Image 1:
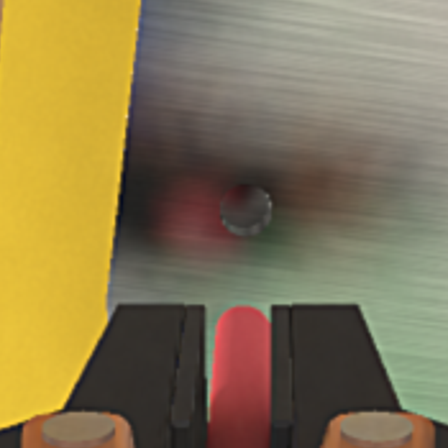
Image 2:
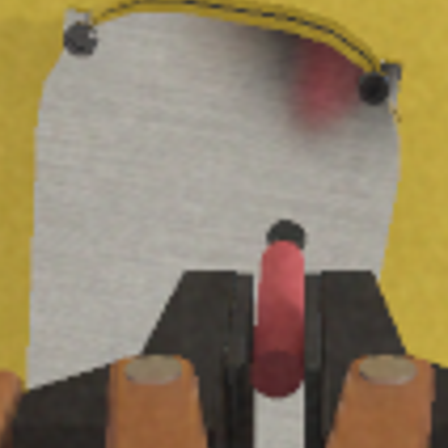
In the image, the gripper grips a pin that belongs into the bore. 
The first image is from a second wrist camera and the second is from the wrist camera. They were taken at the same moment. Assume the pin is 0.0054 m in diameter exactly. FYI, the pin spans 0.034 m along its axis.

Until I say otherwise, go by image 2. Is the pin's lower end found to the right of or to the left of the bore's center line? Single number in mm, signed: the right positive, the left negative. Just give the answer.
0.1
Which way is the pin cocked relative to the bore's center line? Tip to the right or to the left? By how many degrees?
3° left
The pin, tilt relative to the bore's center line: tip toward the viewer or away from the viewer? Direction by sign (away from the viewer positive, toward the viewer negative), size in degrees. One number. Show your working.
Tip at (282, 262)
30 mm back along its center line: (277, 360)
If it were straight, that would be at (256, 388)
The difference has a component of 30.4 px toward the viewer
At about 8.39 px/mm, that's 30.4 / 8.39 = 3.6 mm
Its tail end leans asin(3.6 / 30) = 7° that way, so its tip points away from the viewer
Answer: 7
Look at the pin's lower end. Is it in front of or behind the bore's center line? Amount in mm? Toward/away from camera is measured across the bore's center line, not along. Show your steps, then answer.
Tip at (282, 262), bore at (286, 238)
Gap along the axis ≈ 23.7 mm
Pushed straight in, it lands at (297, 188)
Its miss has a component of 51.2 px toward the viewer
Scale that way ≈ 6.53 px/mm
Offset = 51.2 / 6.53 = 7.8 mm
Answer: 7.8 mm in front
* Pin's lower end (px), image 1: (243, 331)
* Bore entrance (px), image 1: (245, 210)
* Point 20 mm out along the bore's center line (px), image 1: (257, 246)
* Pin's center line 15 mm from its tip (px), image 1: (241, 390)
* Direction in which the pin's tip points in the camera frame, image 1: [0.00, -0.40, 0.92]
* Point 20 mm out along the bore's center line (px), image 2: (273, 303)
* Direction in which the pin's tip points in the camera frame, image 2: [0.00, -0.40, 0.92]
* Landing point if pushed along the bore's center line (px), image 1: (231, 278)
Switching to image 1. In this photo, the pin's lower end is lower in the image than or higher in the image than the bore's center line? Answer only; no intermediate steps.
Lower
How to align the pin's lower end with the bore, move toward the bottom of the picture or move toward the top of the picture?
Up
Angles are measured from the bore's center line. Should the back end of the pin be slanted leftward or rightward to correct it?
It should be slanted rightward.
